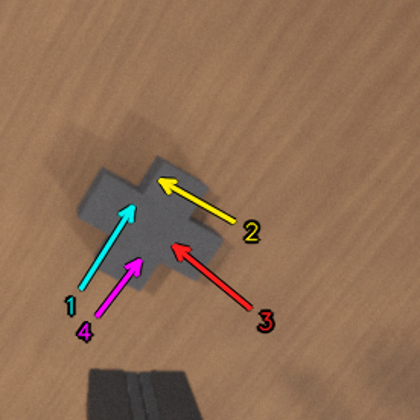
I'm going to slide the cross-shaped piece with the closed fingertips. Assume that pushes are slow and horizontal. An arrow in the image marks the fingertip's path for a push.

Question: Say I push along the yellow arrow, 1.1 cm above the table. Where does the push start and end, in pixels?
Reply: From (233, 221) to (161, 180)

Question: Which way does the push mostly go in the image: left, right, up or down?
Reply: left

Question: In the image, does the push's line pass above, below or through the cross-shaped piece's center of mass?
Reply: Above it

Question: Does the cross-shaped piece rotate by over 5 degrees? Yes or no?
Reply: Yes
